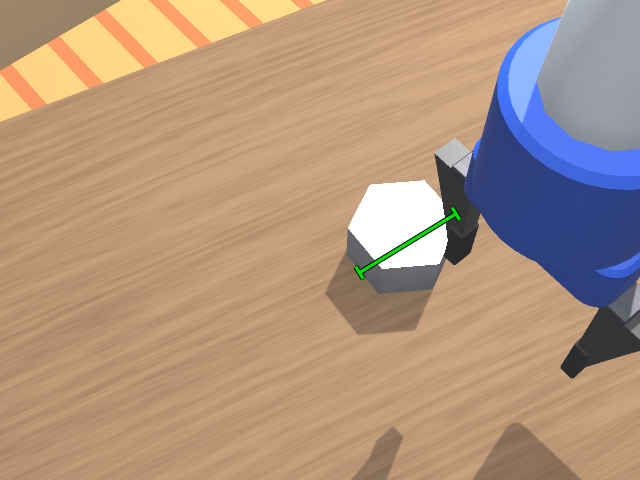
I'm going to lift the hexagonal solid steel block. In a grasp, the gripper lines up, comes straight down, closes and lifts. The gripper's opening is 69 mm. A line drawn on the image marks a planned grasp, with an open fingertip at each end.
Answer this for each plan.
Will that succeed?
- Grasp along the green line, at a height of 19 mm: Yes
